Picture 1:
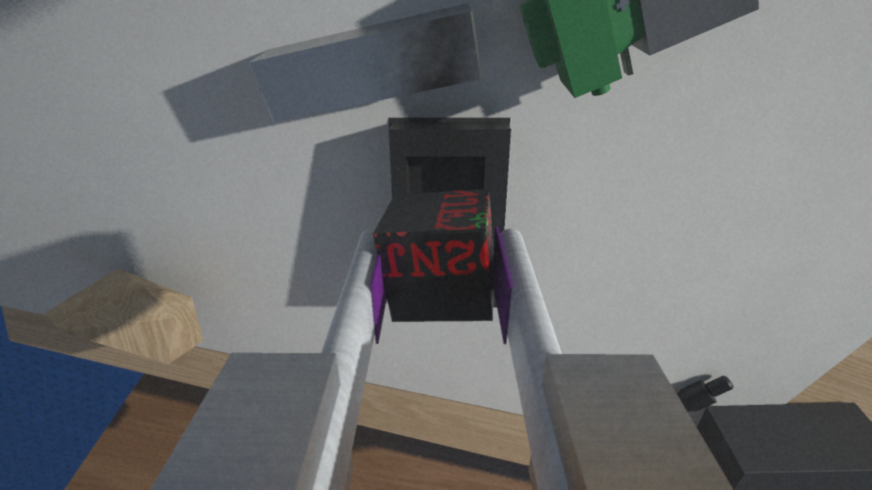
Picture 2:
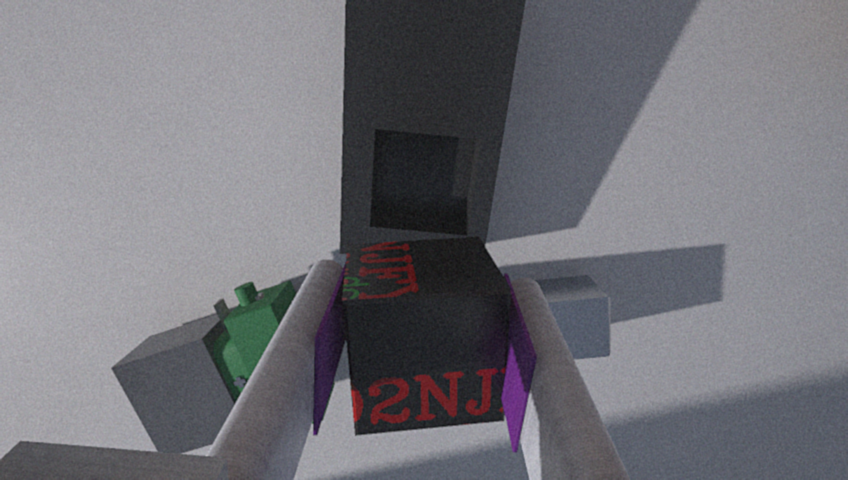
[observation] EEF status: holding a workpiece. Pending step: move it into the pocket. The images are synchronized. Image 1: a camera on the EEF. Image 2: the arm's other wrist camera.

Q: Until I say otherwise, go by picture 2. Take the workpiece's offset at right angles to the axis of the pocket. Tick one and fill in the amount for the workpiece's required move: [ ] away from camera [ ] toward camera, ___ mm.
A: Toward camera, 6.6 mm

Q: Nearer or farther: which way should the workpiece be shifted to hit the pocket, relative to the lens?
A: Nearer

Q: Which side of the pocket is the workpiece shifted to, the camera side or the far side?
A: The far side, 6.6 mm.

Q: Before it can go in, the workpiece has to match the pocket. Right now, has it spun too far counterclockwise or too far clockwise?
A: counterclockwise

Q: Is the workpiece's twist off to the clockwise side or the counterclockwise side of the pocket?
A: counterclockwise

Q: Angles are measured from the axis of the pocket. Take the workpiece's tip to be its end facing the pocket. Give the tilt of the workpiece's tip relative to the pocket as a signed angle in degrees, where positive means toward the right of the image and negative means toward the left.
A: -7°

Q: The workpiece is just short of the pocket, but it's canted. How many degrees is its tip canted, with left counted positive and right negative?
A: +7°

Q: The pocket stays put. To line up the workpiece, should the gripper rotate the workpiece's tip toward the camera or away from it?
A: Rotate the tip 4° toward the camera.

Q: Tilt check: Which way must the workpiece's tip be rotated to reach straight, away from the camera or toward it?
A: The tip must be rotated 4° toward the camera.

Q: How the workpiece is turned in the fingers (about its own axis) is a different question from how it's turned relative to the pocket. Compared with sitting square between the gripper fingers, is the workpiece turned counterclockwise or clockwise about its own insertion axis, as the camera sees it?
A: Counterclockwise

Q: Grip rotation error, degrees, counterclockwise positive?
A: +7°

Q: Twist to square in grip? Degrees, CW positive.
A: +7°
